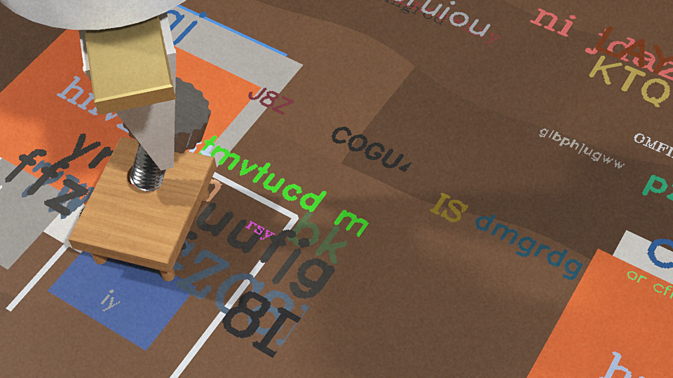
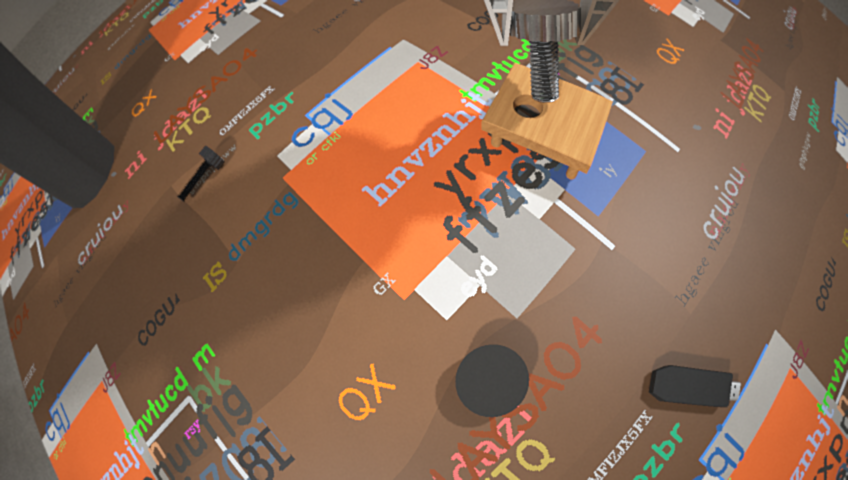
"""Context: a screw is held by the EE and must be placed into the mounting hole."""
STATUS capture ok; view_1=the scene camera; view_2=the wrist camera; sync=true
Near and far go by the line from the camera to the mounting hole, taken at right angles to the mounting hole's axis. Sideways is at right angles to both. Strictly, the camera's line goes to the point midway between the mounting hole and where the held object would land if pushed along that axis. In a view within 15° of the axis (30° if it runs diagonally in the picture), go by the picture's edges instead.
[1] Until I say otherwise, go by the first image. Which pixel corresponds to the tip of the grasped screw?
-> [145, 180]
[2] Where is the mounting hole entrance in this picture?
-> [144, 174]
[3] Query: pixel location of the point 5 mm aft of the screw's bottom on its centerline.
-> [148, 171]
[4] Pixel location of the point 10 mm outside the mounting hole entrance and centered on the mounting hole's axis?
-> [139, 159]
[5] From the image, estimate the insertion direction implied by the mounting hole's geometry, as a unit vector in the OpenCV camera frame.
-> [0.02, 0.57, 0.82]
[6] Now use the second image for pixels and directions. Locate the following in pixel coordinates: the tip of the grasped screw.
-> [544, 96]
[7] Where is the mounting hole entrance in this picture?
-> [528, 106]
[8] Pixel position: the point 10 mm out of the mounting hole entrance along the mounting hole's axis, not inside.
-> [530, 90]
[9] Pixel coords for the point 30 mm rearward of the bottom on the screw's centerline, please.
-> [543, 29]
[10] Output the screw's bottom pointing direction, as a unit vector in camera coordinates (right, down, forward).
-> [0.18, 0.67, 0.72]
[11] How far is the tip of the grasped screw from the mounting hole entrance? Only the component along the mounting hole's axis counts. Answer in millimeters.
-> 5 mm
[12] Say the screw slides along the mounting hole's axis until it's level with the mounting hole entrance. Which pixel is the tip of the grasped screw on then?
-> [543, 104]
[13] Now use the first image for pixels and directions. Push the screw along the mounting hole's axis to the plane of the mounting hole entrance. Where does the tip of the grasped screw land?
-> [148, 188]
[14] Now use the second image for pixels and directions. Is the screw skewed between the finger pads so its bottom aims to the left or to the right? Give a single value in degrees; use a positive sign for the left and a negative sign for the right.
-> -4
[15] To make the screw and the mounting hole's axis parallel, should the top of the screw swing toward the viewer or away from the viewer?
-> toward
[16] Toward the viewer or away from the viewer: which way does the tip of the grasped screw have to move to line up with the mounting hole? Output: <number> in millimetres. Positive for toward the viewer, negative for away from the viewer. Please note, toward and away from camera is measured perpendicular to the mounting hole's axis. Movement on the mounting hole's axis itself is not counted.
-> 3
